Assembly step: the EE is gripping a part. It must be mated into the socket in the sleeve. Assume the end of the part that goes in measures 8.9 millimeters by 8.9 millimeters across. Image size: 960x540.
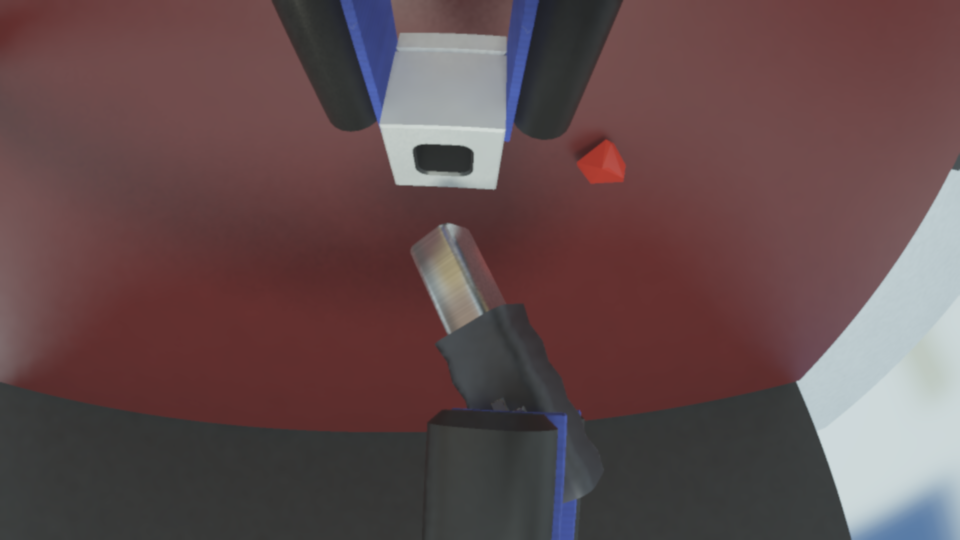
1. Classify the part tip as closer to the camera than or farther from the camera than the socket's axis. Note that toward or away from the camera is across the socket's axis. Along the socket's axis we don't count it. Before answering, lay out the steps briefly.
Leading end at (439, 239), socket at (443, 161)
Gap along the axis ≈ 13.6 mm
Pushed straight in, it lands at (445, 171)
Its miss has a component of 10.1 px farther from the camera
Scale that way ≈ 2.81 px/mm
Offset = 10.1 / 2.81 = 3.6 mm
Answer: farther
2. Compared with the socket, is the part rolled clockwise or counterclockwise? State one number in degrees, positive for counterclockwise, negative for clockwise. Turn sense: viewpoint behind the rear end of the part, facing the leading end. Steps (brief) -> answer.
Across its leading end, its midline runs from (421, 252) to (457, 225)
Matched to the socket, that would run from (416, 248) to (461, 229)
So it's rolled about 34° counterclockwise
Answer: 34
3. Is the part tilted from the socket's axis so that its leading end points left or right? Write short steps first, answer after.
Leading end at (439, 239)
30 mm back along its center line: (517, 400)
If it were straight, that would be at (427, 417)
The difference has a component of 87.5 px right
At about 6.34 px/mm, that's 87.5 / 6.34 = 13.8 mm
Its rear end leans asin(13.8 / 30) = 27° that way, so its leading end points left
Answer: left
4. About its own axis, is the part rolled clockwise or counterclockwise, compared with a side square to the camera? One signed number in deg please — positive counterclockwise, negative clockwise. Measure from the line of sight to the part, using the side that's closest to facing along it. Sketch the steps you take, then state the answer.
Across its leading end, its midline runs from (421, 252) to (457, 225)
Square to the camera, that would run from (417, 249) to (461, 228)
So it's rolled about 27° counterclockwise
Answer: 27
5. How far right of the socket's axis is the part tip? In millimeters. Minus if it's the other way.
0.4
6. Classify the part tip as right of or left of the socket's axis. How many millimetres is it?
right, 0.4 mm
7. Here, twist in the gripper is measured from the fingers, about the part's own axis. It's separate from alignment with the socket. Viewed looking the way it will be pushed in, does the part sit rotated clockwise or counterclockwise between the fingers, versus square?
counterclockwise
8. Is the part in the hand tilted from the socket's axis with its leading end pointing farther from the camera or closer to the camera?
farther
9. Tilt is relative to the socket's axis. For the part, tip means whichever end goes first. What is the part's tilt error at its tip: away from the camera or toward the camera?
The tip is off by 5° away from the camera.
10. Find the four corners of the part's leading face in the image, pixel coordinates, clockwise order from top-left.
(406, 250), (443, 221), (470, 229), (435, 254)
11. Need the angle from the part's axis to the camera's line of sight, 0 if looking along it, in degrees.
67°
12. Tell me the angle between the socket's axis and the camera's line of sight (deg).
58°
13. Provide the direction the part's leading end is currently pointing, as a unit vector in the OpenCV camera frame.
[-0.43, -0.86, 0.29]
